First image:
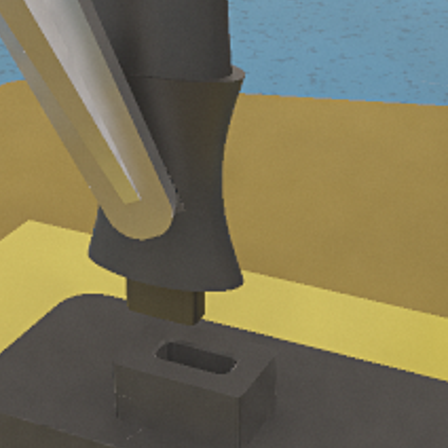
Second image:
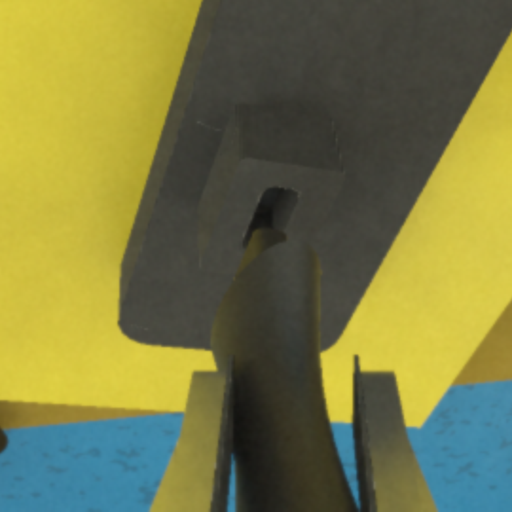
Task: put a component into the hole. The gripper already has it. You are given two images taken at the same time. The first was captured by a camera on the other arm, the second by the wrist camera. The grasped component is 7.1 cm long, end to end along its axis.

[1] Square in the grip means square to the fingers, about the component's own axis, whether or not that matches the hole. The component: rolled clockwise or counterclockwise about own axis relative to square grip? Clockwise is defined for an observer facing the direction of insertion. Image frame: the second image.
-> clockwise
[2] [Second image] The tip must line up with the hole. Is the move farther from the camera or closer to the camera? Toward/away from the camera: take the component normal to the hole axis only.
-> farther
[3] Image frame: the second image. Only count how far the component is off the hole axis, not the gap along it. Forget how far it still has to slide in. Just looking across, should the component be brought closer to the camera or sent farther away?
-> farther away
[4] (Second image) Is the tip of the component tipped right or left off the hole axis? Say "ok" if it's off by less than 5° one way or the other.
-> ok
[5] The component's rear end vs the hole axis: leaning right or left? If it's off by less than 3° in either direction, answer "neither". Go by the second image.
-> neither
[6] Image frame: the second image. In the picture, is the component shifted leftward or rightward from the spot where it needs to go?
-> It's shifted leftward.
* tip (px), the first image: (165, 311)
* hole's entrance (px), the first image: (195, 355)
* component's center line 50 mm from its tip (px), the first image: (156, 62)
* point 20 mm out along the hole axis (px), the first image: (193, 270)
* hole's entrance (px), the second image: (270, 223)
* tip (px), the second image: (258, 259)
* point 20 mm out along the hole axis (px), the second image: (282, 318)
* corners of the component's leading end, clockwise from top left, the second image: (255, 227), (287, 230), (260, 289), (230, 286)
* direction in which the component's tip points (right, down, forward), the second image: [-0.12, -0.61, 0.78]
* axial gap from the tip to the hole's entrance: 11.9 mm
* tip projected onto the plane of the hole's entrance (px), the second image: (252, 205)
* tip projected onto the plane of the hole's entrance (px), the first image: (168, 362)
